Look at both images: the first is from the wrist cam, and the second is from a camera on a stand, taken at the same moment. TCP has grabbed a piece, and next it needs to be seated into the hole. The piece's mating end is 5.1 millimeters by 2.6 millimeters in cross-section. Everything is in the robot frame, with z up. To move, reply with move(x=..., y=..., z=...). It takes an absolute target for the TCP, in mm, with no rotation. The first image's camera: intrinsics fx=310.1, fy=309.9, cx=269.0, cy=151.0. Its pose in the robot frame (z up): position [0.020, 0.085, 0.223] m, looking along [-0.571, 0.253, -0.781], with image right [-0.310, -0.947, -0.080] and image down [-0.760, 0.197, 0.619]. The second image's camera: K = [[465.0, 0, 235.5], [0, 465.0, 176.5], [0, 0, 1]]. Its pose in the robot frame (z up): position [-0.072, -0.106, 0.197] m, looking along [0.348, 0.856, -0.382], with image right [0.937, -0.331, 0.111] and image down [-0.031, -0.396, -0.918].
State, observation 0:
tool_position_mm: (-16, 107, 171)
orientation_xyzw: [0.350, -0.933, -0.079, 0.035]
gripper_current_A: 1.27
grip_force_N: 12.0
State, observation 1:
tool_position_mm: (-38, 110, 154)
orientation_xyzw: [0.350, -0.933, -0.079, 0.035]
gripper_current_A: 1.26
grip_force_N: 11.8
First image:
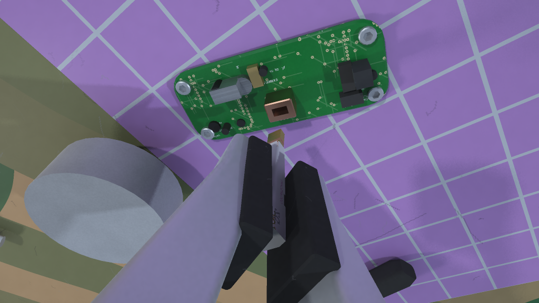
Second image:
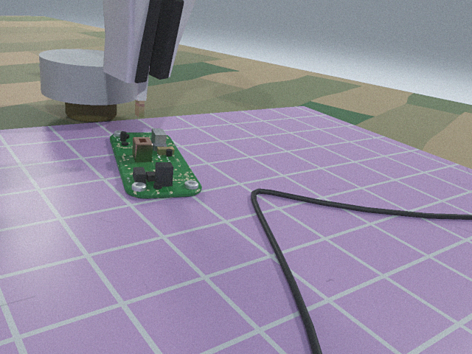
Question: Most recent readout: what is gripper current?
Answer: 1.26 A
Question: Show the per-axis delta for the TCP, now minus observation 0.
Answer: (-22, 3, -17)
